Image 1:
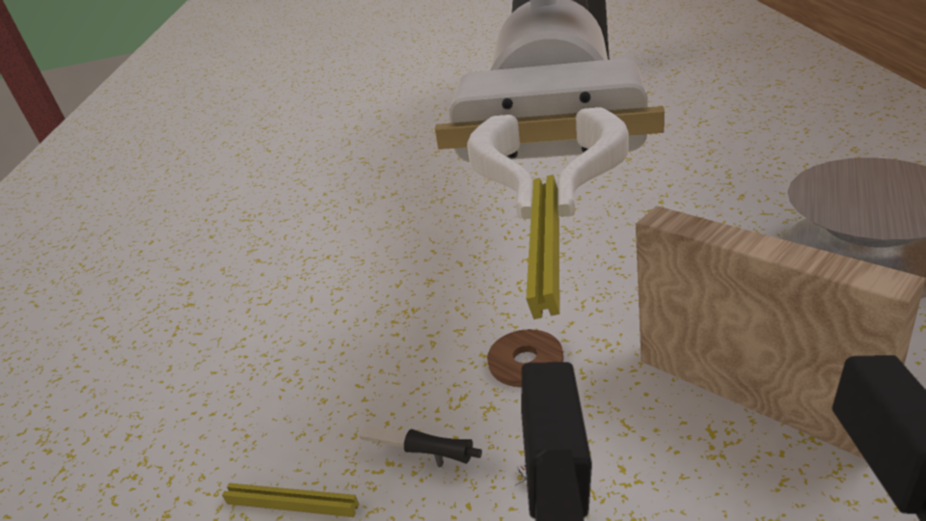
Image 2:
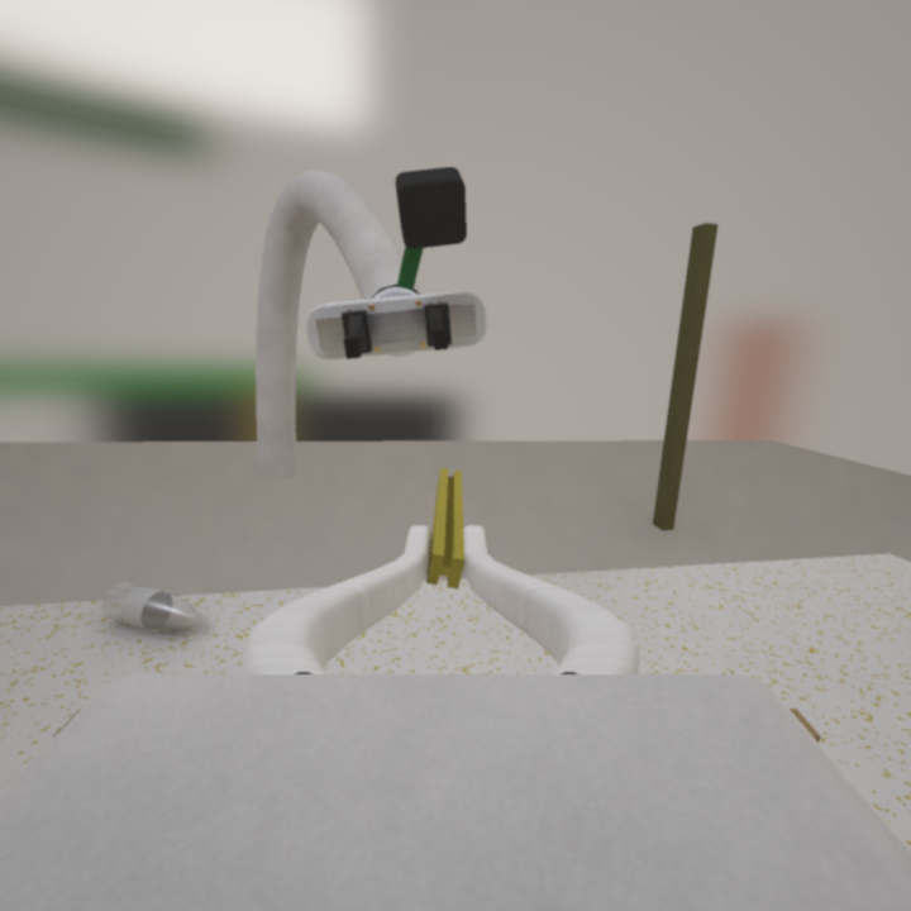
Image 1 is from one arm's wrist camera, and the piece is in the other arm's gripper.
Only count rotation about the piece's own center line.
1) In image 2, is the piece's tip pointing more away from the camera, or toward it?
Away
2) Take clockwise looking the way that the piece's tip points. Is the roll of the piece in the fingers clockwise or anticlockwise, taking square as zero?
Clockwise
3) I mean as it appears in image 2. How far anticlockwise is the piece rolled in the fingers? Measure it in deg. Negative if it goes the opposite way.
-11.9
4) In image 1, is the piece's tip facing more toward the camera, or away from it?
Toward
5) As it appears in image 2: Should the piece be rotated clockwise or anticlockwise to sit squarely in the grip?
Anticlockwise
